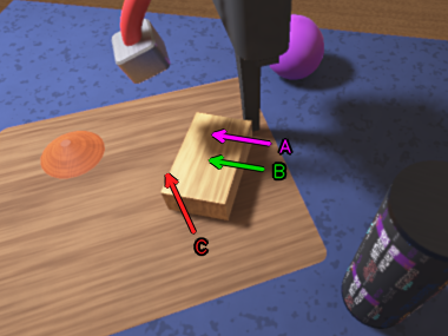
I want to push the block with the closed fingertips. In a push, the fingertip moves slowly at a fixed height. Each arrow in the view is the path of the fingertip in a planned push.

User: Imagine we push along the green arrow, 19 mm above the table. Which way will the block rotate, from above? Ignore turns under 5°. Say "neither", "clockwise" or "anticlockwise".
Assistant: neither
